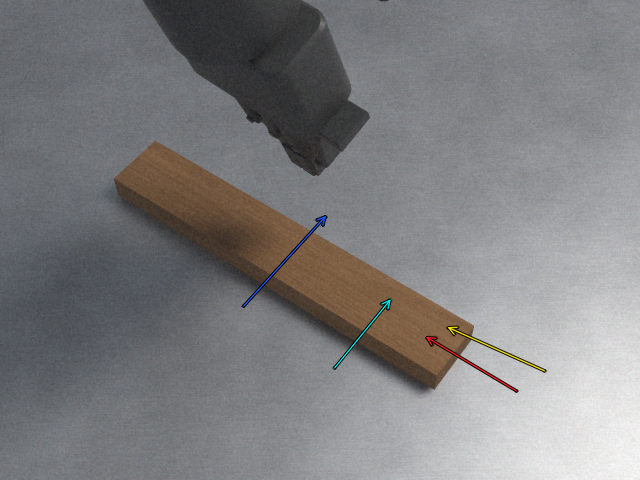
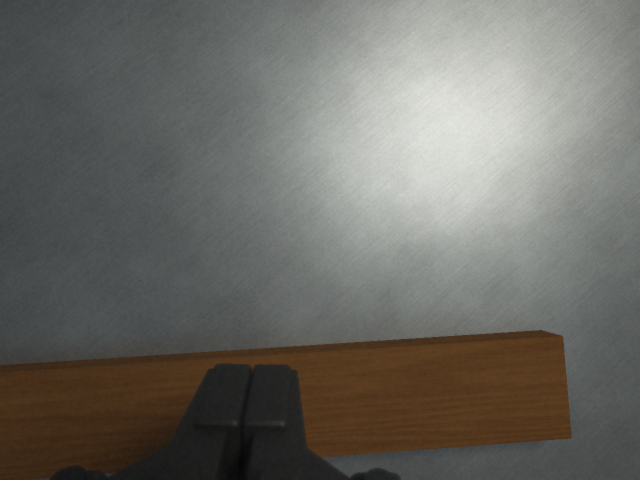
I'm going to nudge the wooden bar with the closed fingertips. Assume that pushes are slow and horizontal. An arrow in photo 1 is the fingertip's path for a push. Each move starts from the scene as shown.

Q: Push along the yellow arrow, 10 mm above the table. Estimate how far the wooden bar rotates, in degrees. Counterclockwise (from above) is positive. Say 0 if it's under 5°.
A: 0

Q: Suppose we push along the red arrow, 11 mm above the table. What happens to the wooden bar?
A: It slides along with almost no turn.

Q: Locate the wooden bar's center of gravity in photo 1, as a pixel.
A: (284, 255)
